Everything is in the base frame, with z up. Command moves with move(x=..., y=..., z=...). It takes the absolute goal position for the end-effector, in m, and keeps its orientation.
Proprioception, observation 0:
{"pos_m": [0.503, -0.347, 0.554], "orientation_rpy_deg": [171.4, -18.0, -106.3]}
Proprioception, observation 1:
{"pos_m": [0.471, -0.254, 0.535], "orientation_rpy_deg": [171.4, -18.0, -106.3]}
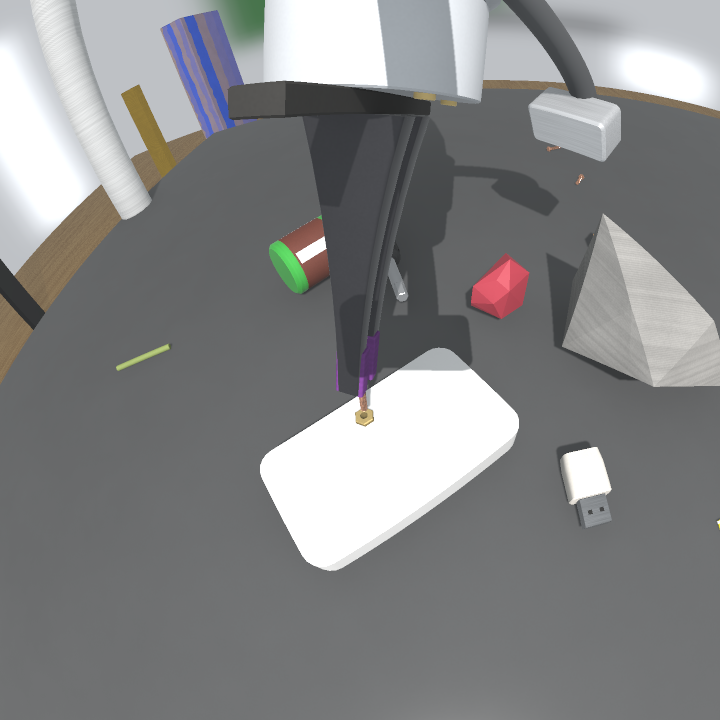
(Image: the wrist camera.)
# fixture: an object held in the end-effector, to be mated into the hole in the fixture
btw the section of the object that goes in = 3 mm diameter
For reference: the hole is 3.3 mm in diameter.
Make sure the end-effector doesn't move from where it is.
move(x=0.471, y=-0.254, z=0.535)
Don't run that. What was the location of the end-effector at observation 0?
[0.503, -0.347, 0.554]
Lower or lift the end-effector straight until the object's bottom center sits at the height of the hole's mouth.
move(x=0.471, y=-0.254, z=0.528)
